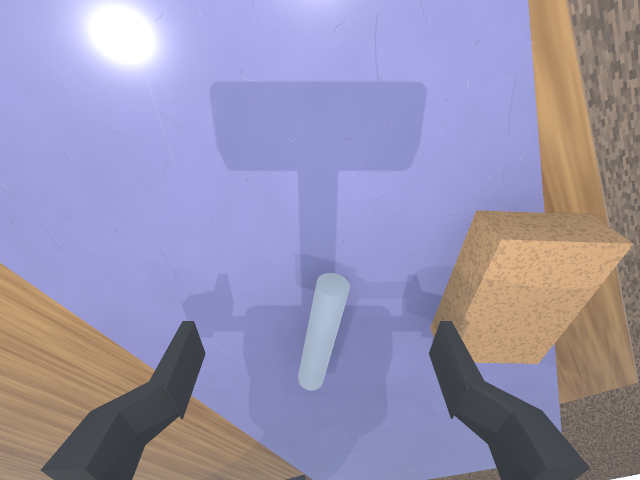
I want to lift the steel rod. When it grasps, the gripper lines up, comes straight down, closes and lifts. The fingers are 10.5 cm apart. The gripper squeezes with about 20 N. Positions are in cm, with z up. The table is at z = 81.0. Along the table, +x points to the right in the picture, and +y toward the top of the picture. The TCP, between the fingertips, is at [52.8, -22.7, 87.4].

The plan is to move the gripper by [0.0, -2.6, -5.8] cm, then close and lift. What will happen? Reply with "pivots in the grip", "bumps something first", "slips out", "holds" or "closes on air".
holds

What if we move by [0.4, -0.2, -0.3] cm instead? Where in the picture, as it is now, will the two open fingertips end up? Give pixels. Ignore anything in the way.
[212, 335] and [439, 335]

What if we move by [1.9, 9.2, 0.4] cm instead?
[187, 126] and [586, 128]

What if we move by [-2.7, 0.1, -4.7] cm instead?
[177, 268] and [361, 268]

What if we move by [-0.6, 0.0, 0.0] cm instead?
[186, 338] and [420, 337]

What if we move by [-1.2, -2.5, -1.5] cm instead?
[197, 344] and [393, 344]

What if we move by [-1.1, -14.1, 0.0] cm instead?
[230, 461] and [376, 461]

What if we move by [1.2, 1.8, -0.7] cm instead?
[223, 297] and [464, 297]
